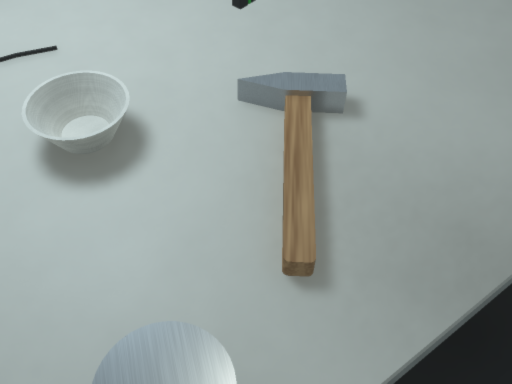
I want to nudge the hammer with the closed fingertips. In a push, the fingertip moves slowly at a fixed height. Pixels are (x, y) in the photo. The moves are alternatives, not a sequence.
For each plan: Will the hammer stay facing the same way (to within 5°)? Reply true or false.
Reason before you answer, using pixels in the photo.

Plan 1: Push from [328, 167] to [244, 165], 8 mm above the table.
Center of mass: [300, 100]
Looking along the push, its line passes 90 mm left of the center of mass.
Pushing on the left turns it clockwise.
Answer: false

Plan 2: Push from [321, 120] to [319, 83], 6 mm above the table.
Center of mass: [300, 100]
Looking along the push, its line passes 22 mm right of the center of mass.
Pushing on the right turns it counterclockwise.
Answer: false
